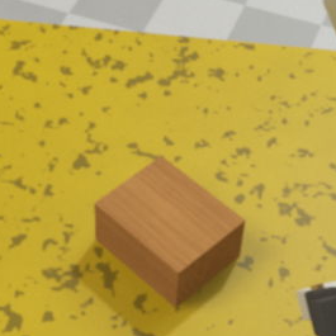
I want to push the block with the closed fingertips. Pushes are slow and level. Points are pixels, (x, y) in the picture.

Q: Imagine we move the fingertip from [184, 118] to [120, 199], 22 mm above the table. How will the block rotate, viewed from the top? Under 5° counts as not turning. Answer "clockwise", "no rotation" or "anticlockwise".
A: anticlockwise
